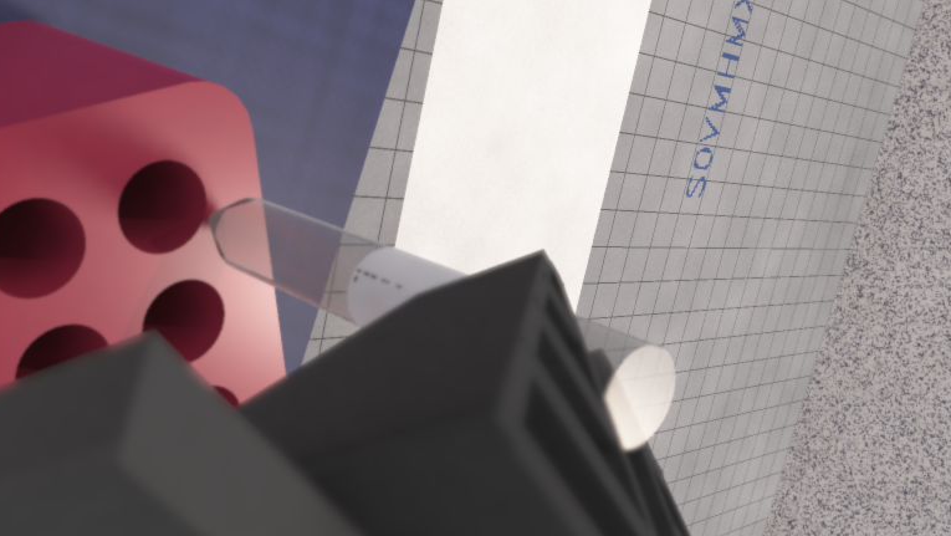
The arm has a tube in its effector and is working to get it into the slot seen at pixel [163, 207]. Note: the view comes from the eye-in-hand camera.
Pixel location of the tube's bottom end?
(216, 220)
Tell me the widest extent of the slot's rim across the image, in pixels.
97
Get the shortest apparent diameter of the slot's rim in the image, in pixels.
85
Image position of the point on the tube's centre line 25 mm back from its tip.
(318, 262)
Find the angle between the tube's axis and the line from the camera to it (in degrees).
31
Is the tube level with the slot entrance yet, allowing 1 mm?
yes
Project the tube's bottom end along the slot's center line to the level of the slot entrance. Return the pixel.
(215, 219)
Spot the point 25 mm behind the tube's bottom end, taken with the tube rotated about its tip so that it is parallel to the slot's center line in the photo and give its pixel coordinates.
(328, 274)
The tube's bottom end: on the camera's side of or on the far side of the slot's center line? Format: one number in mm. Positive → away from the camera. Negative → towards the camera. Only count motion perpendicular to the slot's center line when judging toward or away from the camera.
+8.0
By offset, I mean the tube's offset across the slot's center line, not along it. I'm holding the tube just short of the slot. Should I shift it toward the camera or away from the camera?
I should shift it toward the camera.
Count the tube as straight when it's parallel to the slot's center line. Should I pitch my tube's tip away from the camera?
No.
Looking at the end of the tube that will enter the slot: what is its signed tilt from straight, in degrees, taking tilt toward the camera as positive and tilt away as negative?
-5°
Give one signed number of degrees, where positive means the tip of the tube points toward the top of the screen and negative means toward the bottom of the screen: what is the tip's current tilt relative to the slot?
-2
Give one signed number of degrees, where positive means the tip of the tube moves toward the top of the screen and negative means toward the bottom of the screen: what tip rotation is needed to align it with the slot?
2
